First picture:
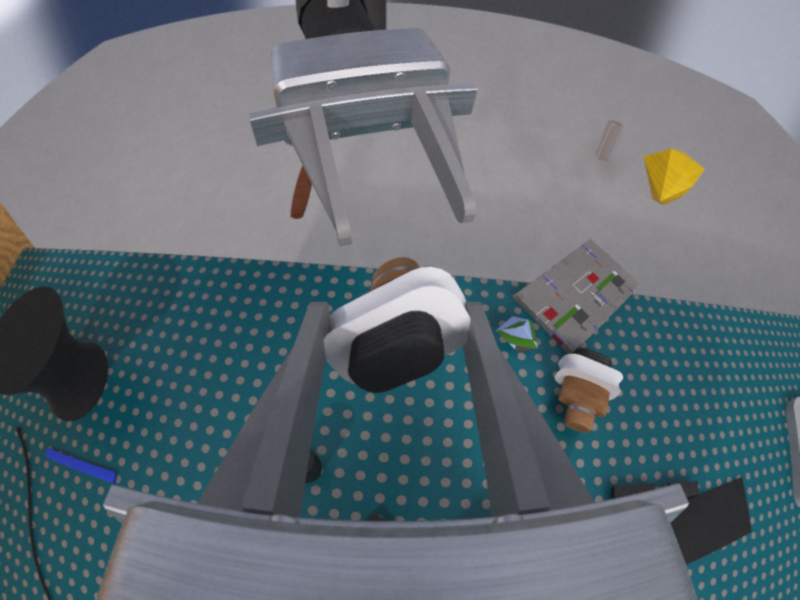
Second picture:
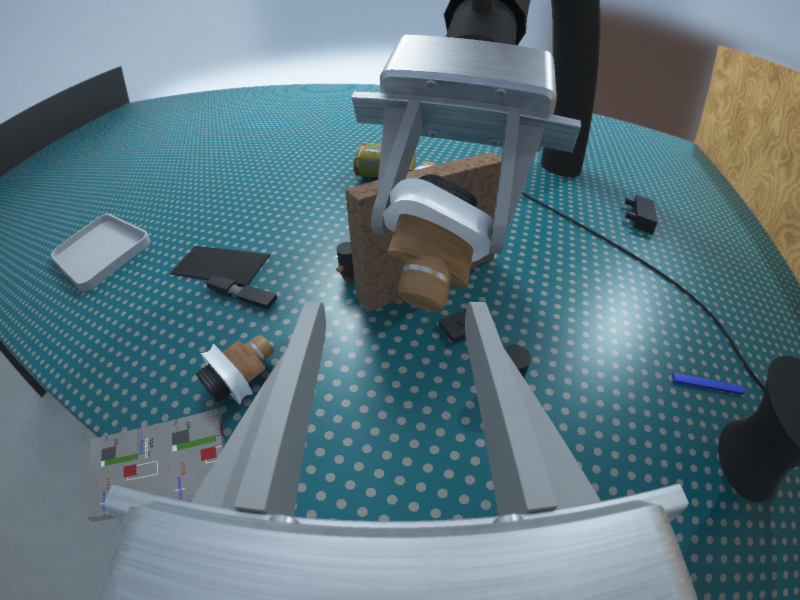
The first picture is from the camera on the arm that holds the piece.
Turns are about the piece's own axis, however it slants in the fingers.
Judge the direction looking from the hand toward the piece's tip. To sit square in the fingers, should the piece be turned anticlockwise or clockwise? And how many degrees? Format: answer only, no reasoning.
31° clockwise

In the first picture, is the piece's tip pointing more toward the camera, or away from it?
away
